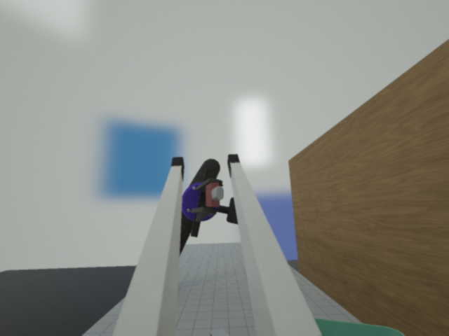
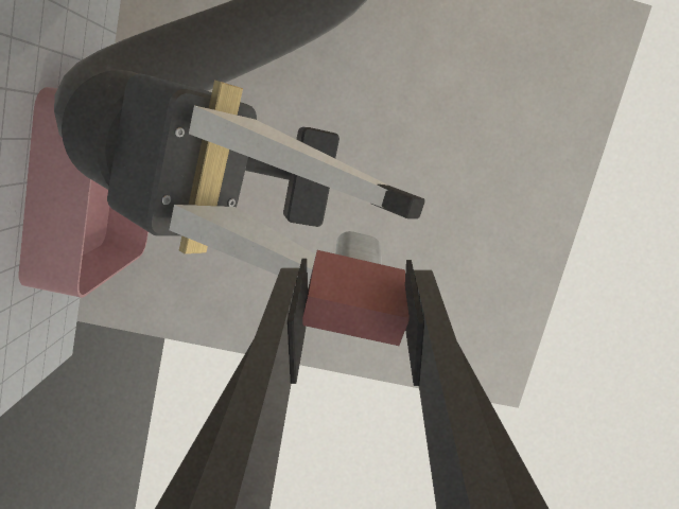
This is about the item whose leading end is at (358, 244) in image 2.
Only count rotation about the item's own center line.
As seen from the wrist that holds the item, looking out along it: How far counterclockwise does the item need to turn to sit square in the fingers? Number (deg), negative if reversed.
13
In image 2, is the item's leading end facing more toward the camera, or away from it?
Away
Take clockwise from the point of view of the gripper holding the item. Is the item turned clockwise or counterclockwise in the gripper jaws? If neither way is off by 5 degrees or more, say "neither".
Clockwise
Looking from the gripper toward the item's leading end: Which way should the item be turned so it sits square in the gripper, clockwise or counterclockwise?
Counterclockwise
